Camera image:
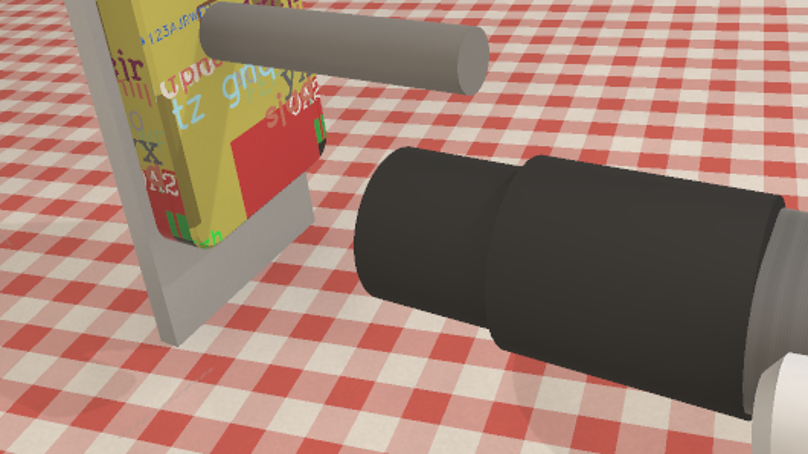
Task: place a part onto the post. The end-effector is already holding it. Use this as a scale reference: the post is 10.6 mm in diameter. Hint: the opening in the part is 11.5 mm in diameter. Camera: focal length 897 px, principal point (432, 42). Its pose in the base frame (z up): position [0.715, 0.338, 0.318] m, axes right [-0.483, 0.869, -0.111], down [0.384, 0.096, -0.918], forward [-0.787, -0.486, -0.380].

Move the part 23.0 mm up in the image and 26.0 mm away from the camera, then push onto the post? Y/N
Yes. It's already straight, so go ahead.
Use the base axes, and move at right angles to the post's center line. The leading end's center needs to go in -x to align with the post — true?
Yes
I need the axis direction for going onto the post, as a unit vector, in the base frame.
[0.00, -1.00, 0.00]
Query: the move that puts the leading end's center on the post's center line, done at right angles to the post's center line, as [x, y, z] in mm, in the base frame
[-34.3, 0.0, 5.6]
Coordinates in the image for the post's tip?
(473, 61)
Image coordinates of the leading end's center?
(395, 221)
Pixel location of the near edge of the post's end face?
(458, 55)
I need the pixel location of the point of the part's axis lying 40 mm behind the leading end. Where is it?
(735, 298)
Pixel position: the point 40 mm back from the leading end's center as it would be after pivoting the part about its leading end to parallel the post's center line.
(735, 298)
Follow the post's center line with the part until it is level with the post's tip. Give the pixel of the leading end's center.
(355, 212)
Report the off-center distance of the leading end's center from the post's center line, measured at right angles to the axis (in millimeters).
34.7 mm
